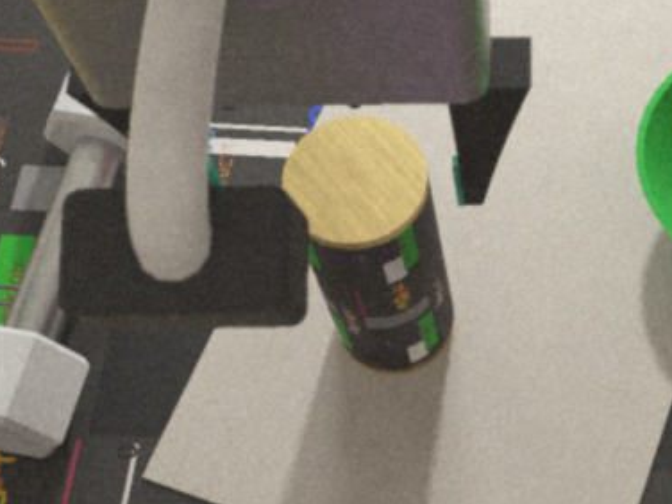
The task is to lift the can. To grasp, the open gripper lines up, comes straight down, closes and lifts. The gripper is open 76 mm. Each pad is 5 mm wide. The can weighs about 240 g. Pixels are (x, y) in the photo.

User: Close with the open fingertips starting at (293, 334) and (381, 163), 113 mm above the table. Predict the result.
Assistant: A finger hits the can on the way in.
